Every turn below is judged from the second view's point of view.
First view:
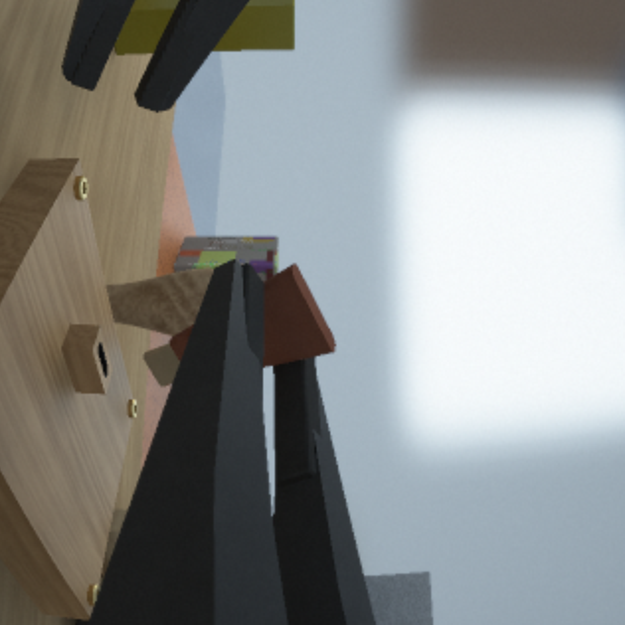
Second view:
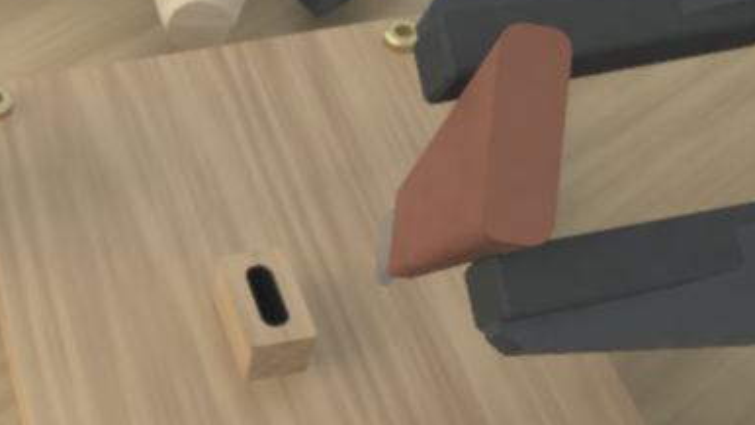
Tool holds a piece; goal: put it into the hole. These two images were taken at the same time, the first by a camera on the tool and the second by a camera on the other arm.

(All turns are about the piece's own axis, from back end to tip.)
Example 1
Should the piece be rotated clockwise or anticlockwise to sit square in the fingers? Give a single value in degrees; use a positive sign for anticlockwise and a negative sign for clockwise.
19
